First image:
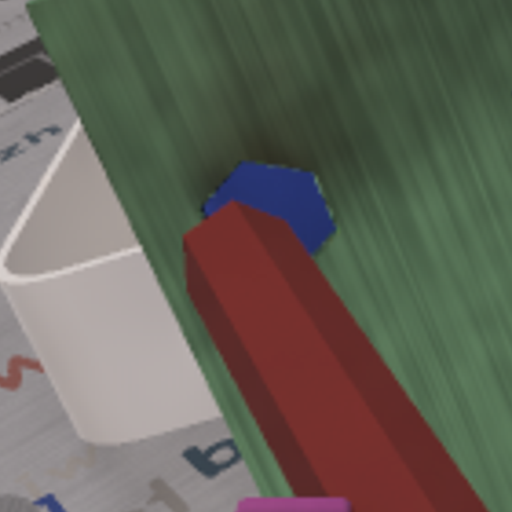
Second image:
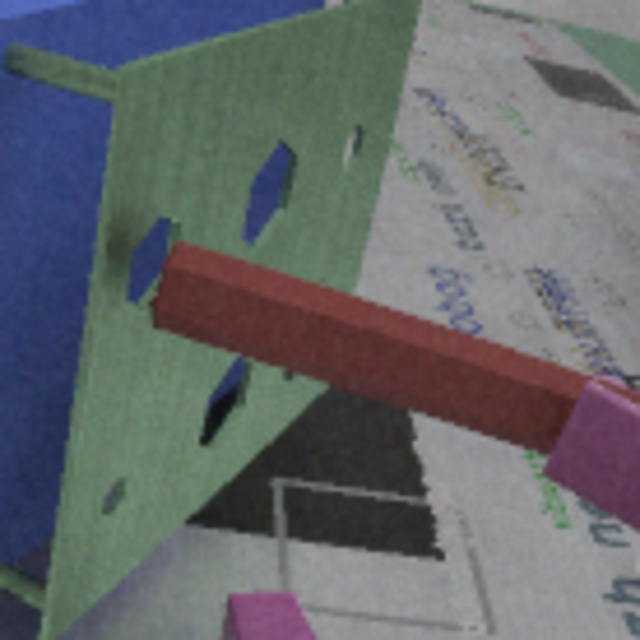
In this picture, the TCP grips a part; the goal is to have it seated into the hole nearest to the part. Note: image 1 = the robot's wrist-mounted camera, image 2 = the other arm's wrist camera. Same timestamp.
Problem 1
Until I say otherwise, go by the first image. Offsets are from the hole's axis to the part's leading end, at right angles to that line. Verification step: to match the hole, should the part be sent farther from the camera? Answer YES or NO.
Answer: NO
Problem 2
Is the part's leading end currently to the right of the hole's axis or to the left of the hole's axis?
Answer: Left
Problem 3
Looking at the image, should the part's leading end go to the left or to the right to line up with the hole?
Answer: Right
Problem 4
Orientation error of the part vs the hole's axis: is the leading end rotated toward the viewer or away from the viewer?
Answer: Away
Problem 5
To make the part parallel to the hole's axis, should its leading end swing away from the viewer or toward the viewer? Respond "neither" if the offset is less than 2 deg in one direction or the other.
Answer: Toward
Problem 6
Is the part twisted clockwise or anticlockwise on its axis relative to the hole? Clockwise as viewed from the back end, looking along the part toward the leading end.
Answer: Clockwise
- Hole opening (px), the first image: (268, 221)
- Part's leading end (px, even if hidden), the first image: (233, 252)
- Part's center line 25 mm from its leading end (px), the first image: (287, 340)
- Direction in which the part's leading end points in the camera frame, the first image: [-0.34, -0.36, 0.87]
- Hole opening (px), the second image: (154, 262)
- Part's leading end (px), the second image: (160, 282)
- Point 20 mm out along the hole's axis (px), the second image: (261, 305)
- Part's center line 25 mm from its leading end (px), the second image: (310, 330)
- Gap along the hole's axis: 4 mm
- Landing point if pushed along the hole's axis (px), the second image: (139, 274)
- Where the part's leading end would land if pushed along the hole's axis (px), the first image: (237, 237)
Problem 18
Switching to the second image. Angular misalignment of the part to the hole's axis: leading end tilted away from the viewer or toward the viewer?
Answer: Toward
